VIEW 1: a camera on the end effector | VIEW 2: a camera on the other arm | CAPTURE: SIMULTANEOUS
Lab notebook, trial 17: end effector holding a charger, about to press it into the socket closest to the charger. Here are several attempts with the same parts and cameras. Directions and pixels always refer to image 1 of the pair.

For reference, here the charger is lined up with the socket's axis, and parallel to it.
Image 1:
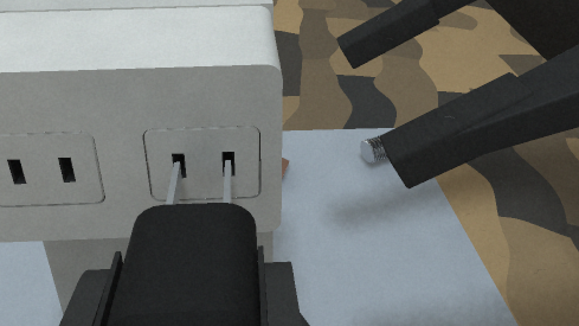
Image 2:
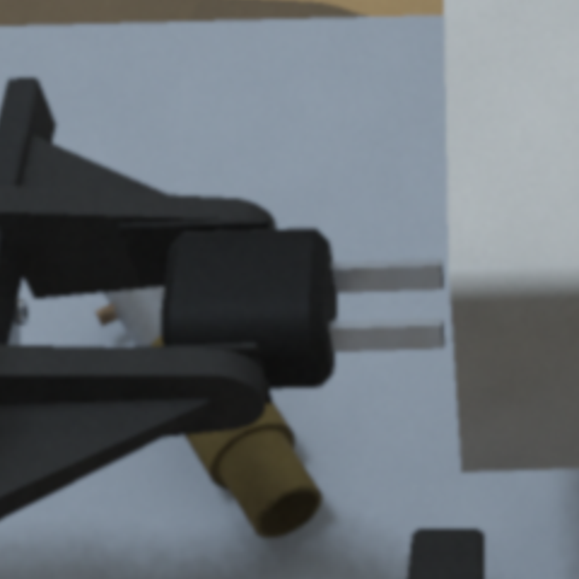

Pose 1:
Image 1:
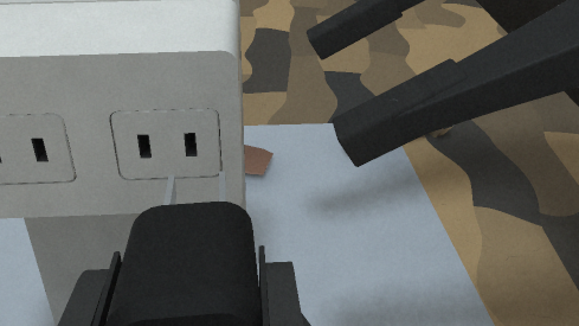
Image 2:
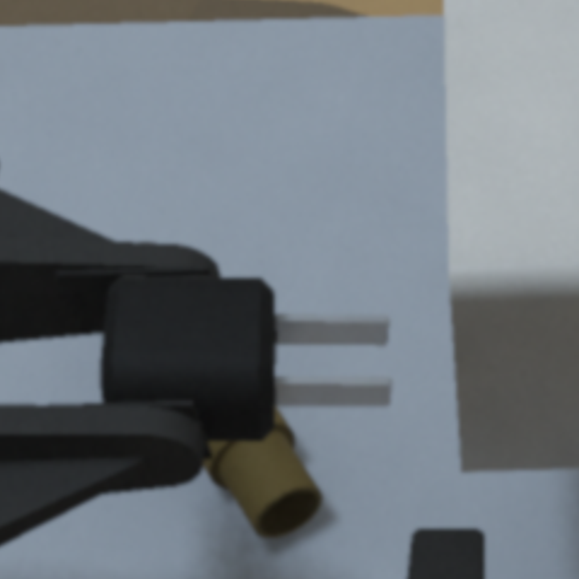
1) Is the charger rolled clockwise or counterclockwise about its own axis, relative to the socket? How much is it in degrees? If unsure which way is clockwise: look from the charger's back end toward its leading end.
0°

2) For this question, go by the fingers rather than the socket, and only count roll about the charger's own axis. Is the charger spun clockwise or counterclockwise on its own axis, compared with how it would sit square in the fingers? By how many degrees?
0°

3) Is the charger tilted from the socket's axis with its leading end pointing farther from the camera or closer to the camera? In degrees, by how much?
8° farther

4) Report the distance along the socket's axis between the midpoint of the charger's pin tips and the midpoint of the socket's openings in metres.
0.0110 m

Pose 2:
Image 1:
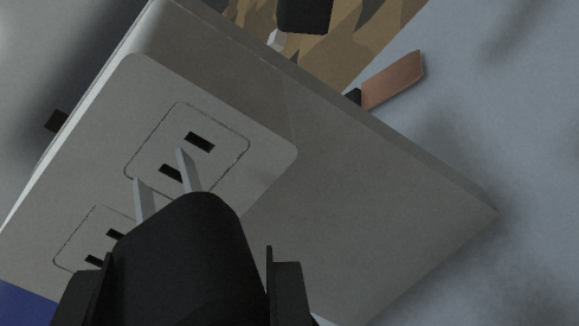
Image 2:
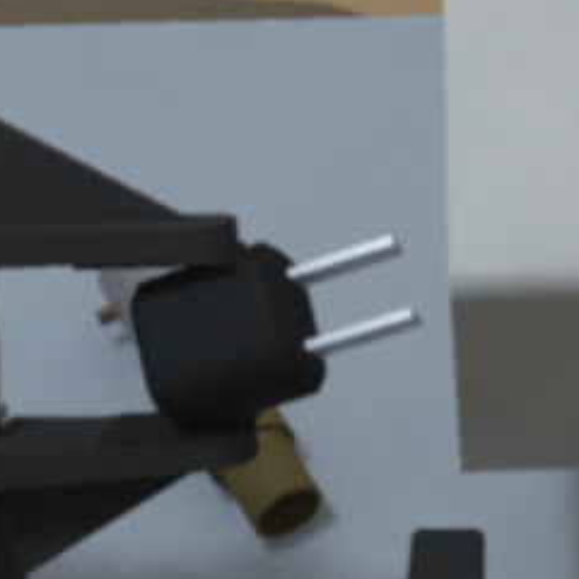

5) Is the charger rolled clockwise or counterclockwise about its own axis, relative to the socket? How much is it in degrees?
23° clockwise

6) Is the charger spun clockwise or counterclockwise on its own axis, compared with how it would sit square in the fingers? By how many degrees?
29° counterclockwise

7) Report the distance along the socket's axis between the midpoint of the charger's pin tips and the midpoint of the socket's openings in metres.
0.0074 m
